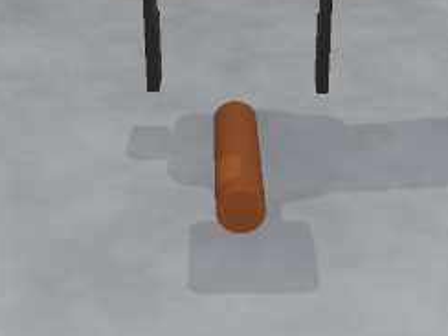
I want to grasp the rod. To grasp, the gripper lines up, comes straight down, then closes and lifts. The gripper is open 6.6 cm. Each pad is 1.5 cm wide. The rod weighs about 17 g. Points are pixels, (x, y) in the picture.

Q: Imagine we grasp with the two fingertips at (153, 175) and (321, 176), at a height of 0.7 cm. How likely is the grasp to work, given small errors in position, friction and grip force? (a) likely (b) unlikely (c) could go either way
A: a
